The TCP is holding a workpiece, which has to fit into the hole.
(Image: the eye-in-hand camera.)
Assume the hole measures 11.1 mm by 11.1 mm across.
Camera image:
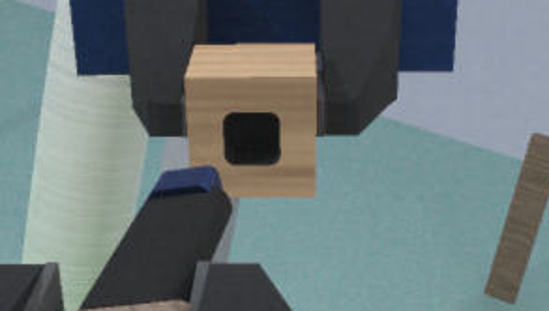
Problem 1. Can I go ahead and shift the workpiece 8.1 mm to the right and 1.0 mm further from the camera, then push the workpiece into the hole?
No. Tilt the workpiece's rear end 7° to the right and 3° nearer to the camera, pivoting on its leading end. Twist it 11° clockwise, as seen from its rear end. Then make that move, and slide it straight in.
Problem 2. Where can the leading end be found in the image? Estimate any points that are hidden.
[198, 189]
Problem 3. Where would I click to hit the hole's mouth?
[251, 139]
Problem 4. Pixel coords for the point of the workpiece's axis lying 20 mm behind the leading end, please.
[168, 245]
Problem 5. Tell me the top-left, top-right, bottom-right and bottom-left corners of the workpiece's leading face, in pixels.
[171, 171], [214, 166], [224, 206], [182, 211]
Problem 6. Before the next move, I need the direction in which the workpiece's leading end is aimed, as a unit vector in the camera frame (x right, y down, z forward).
[0.15, -0.47, 0.87]
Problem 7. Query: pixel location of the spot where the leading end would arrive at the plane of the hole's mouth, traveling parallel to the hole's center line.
[211, 127]
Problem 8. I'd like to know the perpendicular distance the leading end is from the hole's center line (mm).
8.2
